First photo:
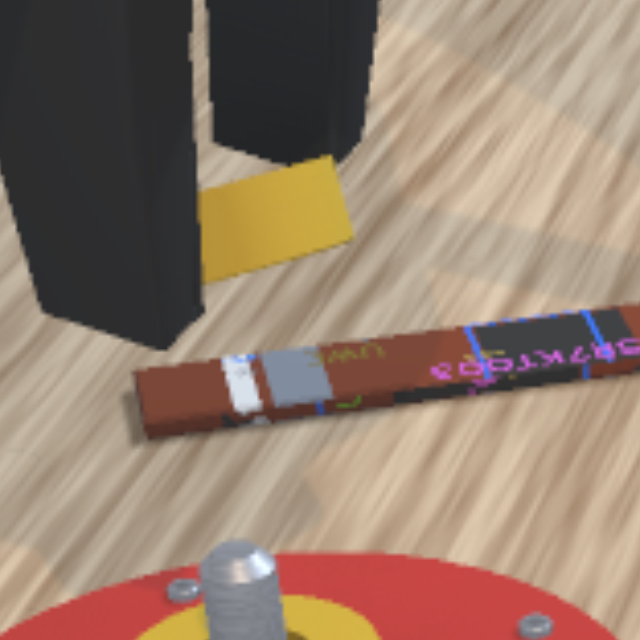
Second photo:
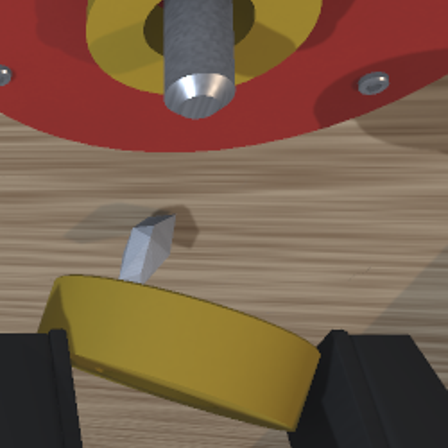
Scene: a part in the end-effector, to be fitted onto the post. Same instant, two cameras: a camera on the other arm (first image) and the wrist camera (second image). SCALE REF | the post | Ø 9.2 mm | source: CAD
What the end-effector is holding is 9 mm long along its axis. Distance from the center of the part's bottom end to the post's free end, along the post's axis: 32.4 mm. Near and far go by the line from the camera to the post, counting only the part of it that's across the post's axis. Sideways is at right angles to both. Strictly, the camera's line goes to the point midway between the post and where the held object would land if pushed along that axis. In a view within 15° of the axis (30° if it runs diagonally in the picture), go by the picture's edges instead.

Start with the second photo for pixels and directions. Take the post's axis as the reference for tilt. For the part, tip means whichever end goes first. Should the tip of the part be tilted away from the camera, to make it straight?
Yes

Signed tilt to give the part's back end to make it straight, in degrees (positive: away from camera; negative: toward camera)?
-14°

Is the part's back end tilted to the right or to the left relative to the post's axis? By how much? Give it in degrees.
left, 18°

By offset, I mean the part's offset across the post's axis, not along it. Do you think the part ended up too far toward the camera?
Yes

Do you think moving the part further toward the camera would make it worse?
Yes
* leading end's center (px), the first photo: [220, 276]
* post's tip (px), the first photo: [234, 550]
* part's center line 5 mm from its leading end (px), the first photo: [206, 230]
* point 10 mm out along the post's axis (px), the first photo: [222, 472]
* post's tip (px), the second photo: [199, 107]
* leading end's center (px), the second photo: [179, 316]
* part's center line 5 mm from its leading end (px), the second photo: [166, 355]
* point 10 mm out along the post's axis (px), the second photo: [199, 169]
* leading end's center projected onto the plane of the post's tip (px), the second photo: [179, 97]
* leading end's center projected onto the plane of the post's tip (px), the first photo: [260, 539]
